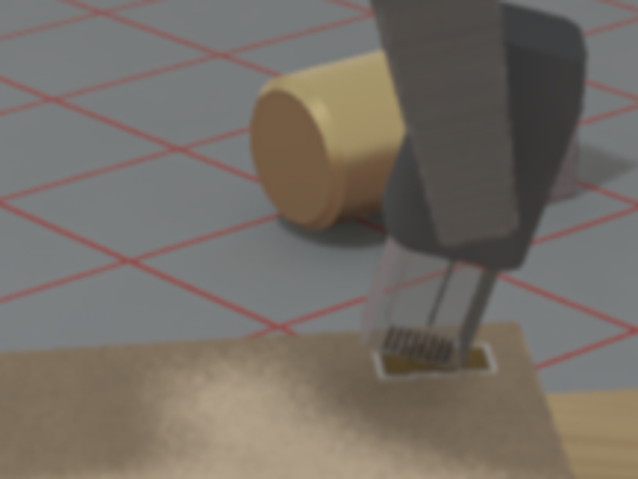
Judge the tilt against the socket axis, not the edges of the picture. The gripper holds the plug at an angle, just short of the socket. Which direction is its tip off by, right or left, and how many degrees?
Left, 19 degrees
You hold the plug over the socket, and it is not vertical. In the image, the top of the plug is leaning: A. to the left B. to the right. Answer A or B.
B
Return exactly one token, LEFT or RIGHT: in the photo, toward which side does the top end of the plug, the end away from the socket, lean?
RIGHT
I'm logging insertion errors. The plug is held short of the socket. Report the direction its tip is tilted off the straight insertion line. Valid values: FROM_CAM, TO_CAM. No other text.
FROM_CAM
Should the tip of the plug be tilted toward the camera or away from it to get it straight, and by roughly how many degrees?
Toward the camera, 10°
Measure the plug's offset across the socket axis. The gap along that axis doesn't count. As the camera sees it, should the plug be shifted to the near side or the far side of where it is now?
the far side
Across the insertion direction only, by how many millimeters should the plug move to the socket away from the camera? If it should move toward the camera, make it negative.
+3 mm
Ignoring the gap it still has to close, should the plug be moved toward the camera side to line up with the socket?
No
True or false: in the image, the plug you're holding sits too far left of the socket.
True
